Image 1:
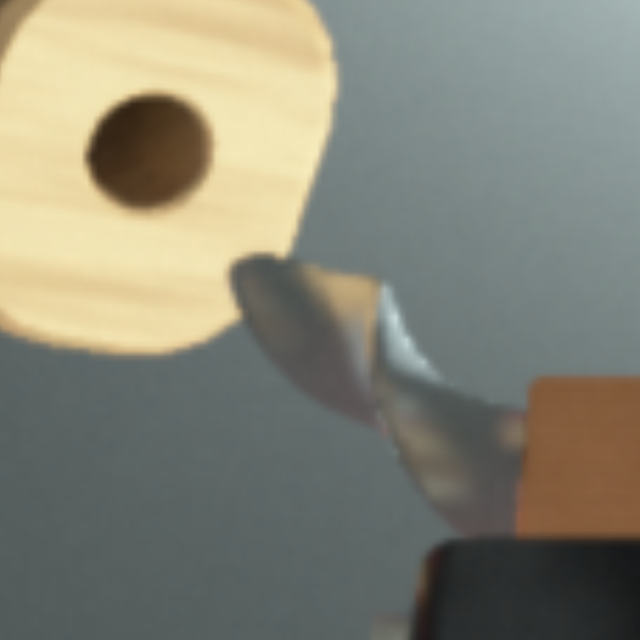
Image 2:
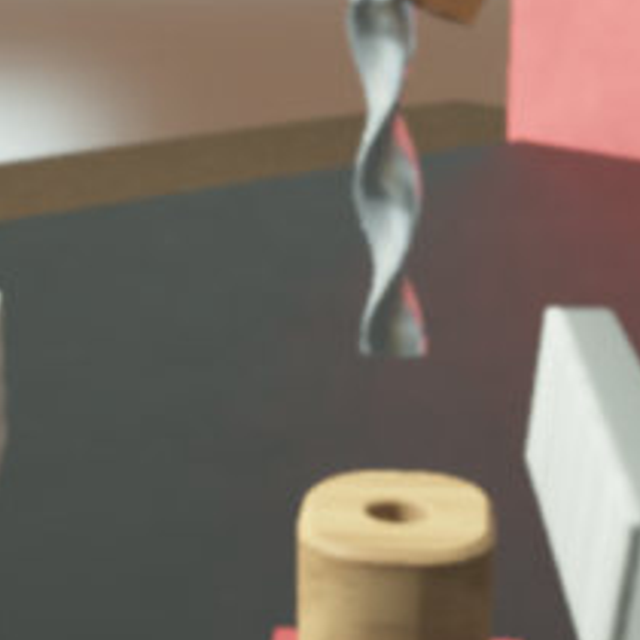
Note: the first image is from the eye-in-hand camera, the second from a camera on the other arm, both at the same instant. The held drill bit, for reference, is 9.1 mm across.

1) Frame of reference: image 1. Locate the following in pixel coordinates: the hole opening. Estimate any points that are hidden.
(148, 154)
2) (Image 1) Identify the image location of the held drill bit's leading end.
(282, 284)
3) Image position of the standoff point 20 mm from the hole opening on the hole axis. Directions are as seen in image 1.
(244, 255)
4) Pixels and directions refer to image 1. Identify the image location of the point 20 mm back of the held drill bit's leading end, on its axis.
(416, 399)
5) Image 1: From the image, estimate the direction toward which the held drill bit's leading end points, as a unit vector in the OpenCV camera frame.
[-0.54, -0.37, 0.76]
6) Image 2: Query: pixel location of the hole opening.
(398, 510)
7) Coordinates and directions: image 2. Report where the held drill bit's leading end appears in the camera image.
(393, 352)
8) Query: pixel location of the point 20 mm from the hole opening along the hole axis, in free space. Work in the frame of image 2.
(400, 381)
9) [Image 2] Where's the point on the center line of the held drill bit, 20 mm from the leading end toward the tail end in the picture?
(388, 216)
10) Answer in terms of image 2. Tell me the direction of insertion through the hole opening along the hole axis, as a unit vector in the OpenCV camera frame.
[0.01, 0.95, 0.30]
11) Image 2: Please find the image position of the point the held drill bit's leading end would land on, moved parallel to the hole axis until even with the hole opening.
(390, 509)
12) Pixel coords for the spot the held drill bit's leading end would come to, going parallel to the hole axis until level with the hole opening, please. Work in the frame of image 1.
(162, 159)
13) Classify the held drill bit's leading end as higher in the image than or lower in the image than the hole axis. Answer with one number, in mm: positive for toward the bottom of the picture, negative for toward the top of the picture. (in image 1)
0.6
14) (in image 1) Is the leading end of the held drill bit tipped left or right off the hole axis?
Left
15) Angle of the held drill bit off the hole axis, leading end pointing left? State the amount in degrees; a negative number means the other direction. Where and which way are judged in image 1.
3.5
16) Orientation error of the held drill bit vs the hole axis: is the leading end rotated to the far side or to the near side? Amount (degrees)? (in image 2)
Far side, 1.9°
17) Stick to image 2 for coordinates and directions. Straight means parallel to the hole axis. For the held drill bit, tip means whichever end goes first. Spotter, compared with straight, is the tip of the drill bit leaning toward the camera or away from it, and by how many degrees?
Away from the camera, 1.9°
